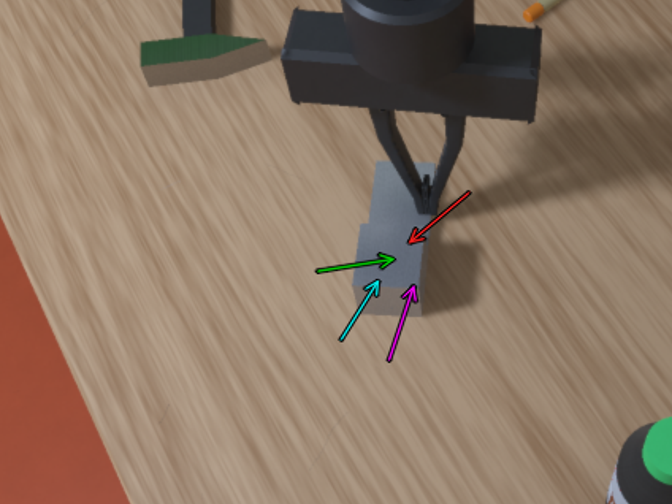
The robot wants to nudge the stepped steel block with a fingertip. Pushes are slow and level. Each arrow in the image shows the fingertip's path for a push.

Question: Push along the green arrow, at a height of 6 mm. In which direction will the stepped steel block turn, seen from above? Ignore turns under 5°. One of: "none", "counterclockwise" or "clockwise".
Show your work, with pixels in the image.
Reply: The push goes from (317, 271) to (393, 259).
In the image, it goes mostly right.
The center of mass is at (394, 251). Projected to the push's height, it's at (395, 258).
The push's line passes through the center of mass.
Pushing right, through the center of mass, slides it with almost no turn.
Answer: none
